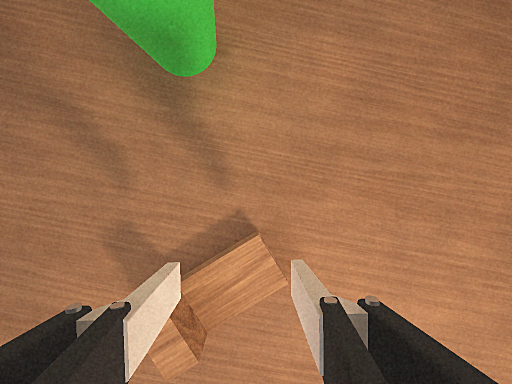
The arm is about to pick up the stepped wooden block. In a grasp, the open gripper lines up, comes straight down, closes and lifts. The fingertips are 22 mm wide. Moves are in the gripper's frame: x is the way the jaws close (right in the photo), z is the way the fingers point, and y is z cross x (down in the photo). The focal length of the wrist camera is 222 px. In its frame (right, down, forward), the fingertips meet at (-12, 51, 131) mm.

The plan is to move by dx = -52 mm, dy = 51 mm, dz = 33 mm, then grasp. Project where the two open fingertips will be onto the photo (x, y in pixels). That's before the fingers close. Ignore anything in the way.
(125, 331) and (214, 329)

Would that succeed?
Yes

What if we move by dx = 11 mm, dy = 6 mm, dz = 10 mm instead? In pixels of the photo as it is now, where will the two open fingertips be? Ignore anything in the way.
(202, 282) and (304, 280)

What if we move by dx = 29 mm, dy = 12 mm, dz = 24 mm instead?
(233, 280) and (325, 278)

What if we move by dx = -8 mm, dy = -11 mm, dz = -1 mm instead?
(164, 263) and (277, 261)

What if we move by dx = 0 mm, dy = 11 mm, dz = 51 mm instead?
(200, 266) and (280, 264)

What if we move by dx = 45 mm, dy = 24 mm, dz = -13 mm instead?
(257, 332) and (377, 329)

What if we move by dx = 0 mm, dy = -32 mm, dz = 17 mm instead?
(187, 220) and (285, 219)

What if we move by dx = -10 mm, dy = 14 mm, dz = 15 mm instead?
(172, 291) and (271, 289)
